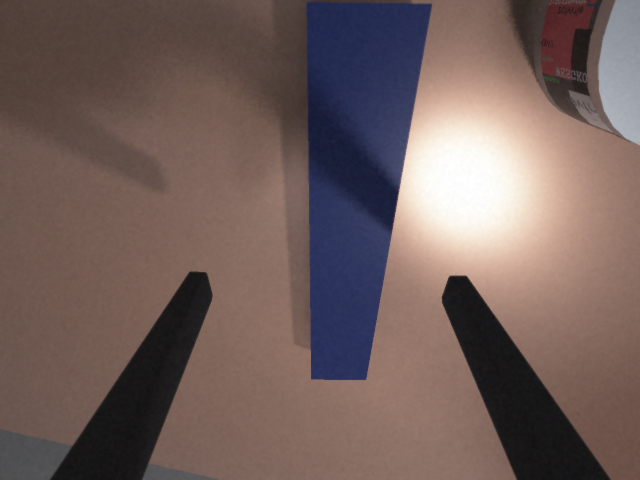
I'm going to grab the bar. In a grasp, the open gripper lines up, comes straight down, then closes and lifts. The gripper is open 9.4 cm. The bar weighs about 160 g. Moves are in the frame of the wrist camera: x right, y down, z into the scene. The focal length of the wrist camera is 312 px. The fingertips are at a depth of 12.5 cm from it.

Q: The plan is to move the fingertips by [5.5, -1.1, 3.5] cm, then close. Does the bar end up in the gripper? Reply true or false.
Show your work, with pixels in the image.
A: Open fingertips: [341, 252] and [523, 254]
Their height above the table: 1.4 cm
Way in: a finger hits the bar at [333, 253].
Answer: false

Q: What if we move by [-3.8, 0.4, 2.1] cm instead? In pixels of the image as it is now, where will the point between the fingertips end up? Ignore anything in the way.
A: [245, 288]

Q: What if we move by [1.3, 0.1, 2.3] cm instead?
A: [353, 281]
